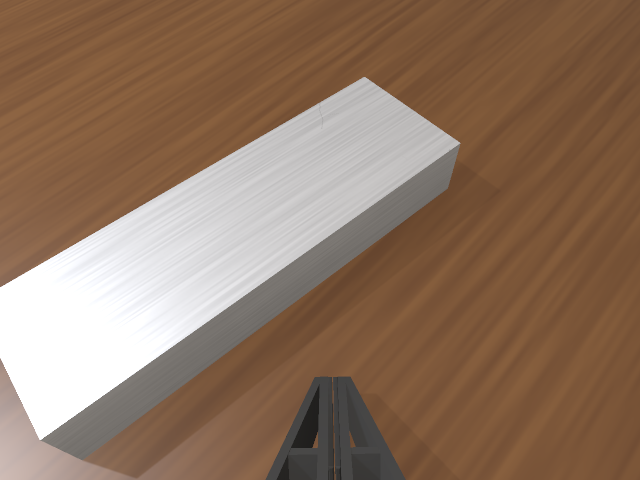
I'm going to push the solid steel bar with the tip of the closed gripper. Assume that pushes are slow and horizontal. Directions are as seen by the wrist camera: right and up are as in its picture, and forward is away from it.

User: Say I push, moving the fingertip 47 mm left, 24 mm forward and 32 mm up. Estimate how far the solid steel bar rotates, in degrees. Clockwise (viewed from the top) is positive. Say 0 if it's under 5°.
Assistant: 28
